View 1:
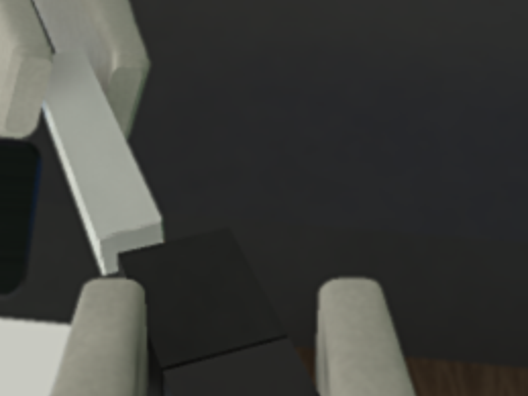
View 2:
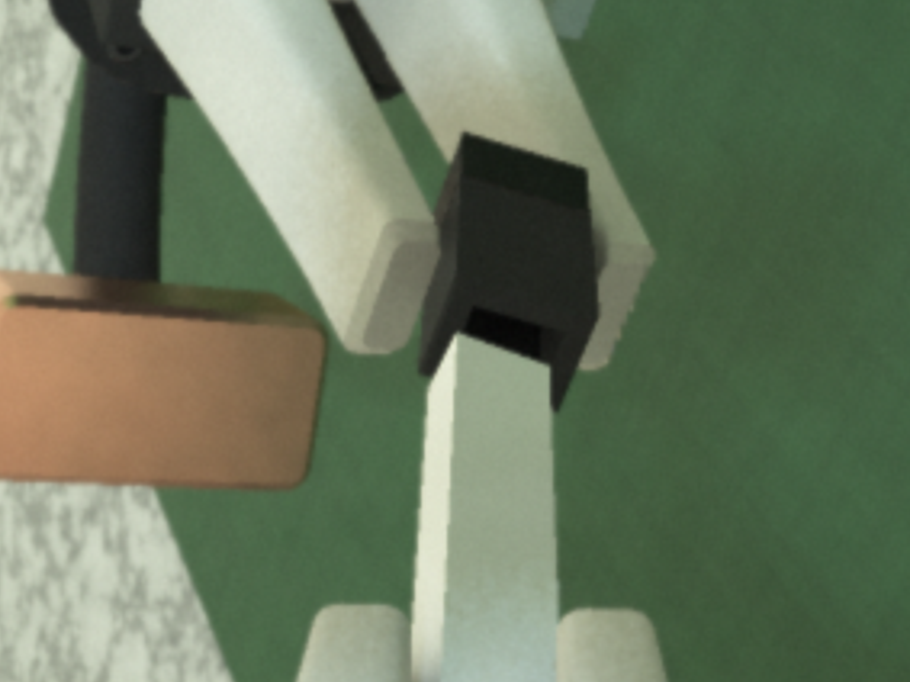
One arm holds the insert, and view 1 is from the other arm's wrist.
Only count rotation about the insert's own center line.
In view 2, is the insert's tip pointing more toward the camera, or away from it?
away
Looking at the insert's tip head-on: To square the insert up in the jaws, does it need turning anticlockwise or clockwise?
clockwise
